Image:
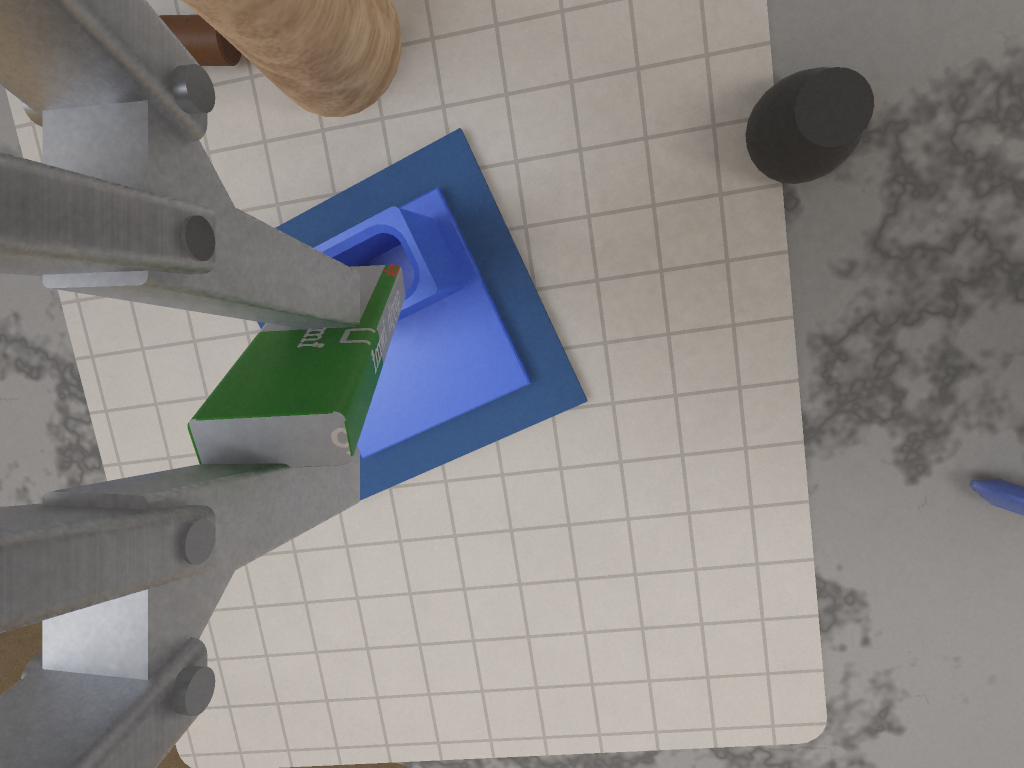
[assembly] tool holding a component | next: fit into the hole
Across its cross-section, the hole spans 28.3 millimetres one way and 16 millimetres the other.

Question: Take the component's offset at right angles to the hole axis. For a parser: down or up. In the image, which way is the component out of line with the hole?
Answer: down
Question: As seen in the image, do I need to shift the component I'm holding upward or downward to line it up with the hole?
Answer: upward
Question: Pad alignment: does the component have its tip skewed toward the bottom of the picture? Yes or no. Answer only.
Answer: no
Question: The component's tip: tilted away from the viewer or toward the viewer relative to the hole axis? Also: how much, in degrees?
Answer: 8° away
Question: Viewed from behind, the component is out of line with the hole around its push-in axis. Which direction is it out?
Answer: Clockwise
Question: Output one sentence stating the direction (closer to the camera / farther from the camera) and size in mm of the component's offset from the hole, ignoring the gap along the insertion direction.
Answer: The component is 8.8 mm closer to the camera.
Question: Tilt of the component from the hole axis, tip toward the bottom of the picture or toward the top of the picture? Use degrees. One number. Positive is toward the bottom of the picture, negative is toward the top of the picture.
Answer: -19
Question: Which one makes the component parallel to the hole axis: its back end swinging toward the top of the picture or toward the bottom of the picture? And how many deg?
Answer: 19° up
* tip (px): (356, 285)
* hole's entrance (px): (356, 279)
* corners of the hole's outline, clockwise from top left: (295, 274), (390, 225), (418, 284), (324, 331)
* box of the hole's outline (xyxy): [295, 225, 418, 331]
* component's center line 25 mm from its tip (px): (331, 331)
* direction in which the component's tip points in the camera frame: [-0.03, -0.47, 0.88]
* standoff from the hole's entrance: 24.3 mm
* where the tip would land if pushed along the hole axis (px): (390, 282)
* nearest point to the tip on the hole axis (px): (316, 281)
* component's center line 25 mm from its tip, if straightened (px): (306, 289)
